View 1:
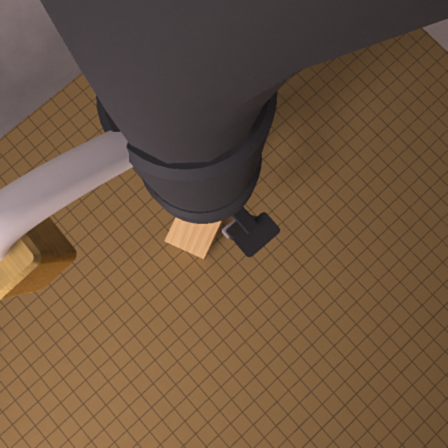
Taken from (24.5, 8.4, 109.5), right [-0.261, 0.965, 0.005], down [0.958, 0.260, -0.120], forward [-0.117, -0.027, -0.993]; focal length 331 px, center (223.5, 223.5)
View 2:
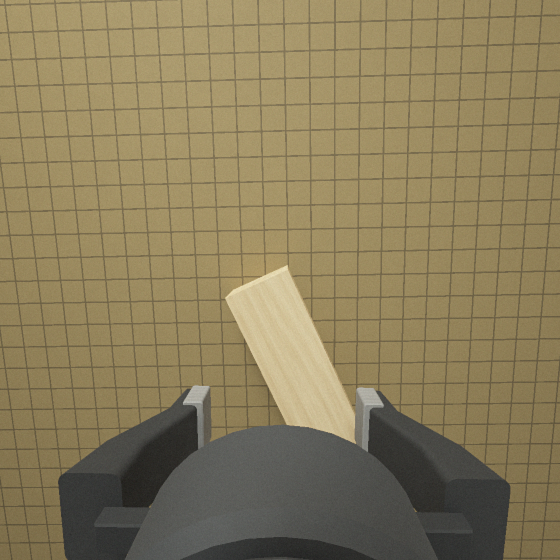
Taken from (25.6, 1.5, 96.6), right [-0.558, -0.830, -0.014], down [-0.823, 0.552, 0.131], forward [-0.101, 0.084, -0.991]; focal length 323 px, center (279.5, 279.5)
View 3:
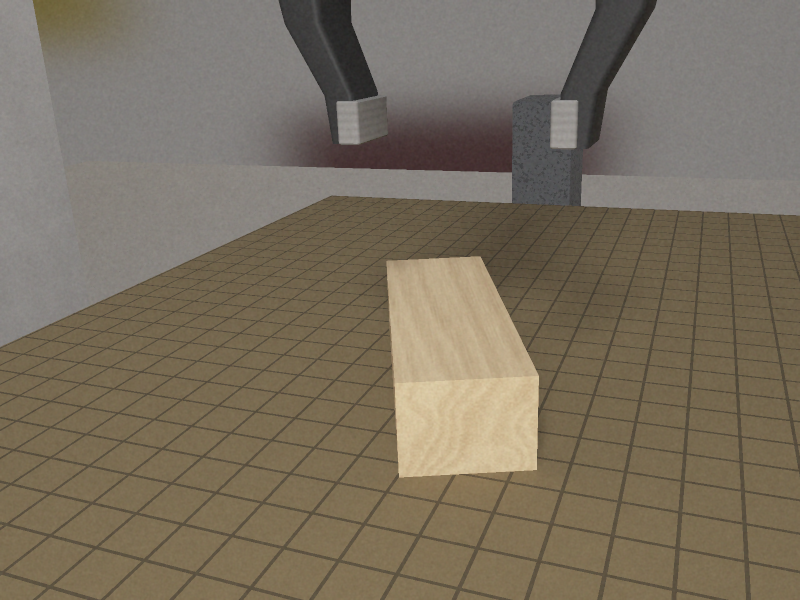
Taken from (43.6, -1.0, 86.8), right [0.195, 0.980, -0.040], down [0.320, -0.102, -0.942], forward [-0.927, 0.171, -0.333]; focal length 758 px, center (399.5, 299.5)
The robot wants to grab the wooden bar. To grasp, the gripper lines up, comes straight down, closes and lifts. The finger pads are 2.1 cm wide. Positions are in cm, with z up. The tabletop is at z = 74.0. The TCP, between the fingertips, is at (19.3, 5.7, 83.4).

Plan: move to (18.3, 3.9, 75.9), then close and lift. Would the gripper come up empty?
Yes.

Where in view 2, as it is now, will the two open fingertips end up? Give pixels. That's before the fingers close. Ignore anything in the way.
(267, 349) and (362, 350)

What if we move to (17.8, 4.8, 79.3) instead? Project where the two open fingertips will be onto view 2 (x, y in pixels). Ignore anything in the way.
(256, 385) and (368, 386)
